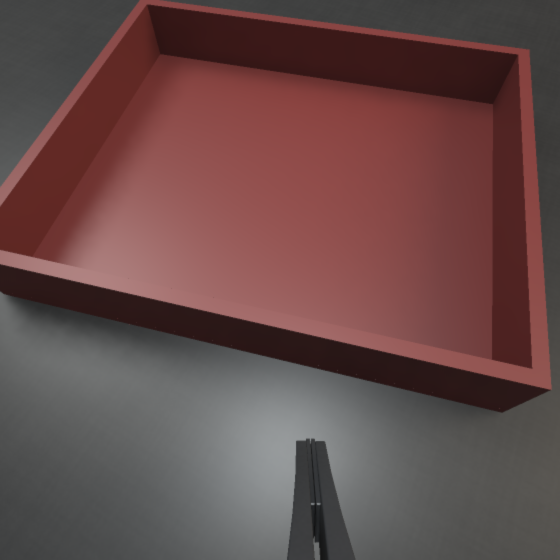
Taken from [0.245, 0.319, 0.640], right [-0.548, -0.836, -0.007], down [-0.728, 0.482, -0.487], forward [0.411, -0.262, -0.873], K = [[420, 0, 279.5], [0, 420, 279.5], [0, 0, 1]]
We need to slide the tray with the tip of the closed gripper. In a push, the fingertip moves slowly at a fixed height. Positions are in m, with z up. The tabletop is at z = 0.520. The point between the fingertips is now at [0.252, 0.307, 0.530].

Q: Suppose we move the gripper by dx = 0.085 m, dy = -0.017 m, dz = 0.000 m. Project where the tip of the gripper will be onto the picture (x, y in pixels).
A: [205, 198]

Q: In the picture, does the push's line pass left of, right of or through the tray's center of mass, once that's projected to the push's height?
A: Left of it

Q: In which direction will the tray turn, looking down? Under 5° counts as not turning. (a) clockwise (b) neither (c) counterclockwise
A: a

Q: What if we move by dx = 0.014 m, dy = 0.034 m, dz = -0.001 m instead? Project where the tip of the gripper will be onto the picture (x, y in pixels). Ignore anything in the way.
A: [158, 487]

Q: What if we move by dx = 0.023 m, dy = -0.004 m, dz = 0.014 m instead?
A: [268, 350]
